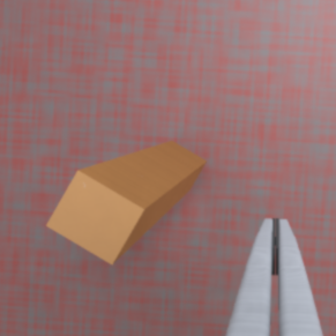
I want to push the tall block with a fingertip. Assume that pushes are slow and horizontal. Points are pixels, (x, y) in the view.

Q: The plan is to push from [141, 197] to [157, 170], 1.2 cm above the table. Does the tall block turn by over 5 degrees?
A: Yes.

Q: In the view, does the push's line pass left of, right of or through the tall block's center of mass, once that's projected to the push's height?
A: Left of it

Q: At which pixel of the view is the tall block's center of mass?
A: [151, 183]
